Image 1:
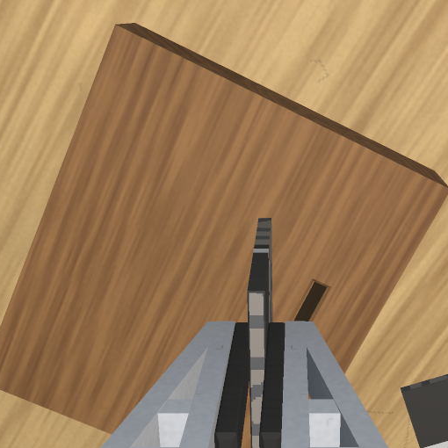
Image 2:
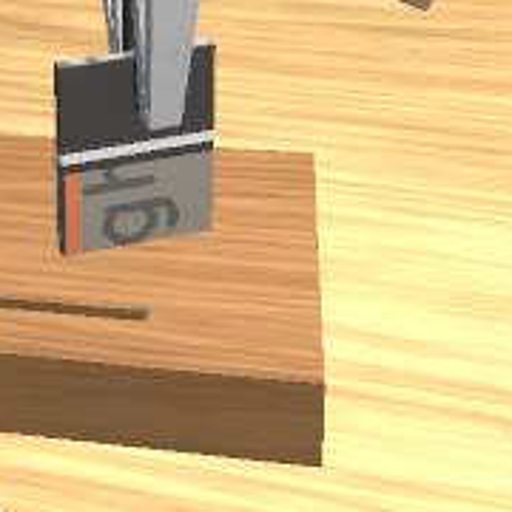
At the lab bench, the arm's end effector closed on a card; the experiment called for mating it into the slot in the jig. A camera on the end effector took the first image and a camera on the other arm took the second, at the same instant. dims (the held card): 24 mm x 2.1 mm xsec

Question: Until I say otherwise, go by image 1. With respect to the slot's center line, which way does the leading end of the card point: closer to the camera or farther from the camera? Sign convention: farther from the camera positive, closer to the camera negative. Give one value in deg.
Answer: 1
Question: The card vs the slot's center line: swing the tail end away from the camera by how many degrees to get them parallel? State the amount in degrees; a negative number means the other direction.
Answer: 1
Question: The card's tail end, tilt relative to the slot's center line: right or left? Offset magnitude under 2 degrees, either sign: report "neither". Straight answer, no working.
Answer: neither
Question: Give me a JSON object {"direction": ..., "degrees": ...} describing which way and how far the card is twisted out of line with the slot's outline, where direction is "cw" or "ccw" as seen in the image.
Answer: {"direction": "ccw", "degrees": 26}
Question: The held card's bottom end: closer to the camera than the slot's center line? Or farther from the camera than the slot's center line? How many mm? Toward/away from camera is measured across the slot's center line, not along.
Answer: 13.0 mm closer
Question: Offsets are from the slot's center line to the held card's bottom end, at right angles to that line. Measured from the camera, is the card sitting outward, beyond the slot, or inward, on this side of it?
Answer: Inward
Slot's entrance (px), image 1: [290, 341]
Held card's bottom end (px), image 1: [266, 287]
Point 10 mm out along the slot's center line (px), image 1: [289, 368]
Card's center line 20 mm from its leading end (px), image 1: [261, 339]
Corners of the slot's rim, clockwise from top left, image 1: [313, 282], [327, 288], [267, 397], [254, 392]
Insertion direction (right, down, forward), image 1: [0.00, -0.33, 0.94]
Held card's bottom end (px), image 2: [135, 239]
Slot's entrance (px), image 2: [61, 305]
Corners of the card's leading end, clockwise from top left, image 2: [57, 249], [206, 222], [212, 230], [62, 257]
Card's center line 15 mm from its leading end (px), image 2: [135, 154]
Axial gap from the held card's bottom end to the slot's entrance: 6.2 mm
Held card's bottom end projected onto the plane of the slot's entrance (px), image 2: [136, 274]
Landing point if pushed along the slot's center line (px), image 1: [267, 273]
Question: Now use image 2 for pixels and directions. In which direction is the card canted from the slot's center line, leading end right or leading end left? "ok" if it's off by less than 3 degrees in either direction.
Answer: ok
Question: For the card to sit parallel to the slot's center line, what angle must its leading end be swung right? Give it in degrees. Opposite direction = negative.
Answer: 1
